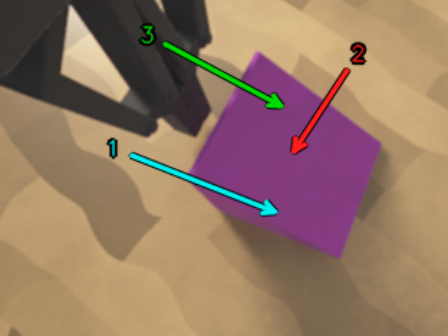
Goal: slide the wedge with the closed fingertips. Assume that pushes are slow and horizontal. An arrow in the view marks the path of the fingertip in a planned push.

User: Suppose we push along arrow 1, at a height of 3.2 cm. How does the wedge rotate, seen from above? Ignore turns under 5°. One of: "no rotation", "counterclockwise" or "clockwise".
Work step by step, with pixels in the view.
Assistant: The push goes from (131, 155) to (274, 211).
In the view, it goes mostly right.
The center of mass is at (282, 158). Projected to the push's height, it's at (278, 145).
The push's line passes below the center of mass.
Pushing right, below the center of mass, turns it counterclockwise.
Answer: counterclockwise
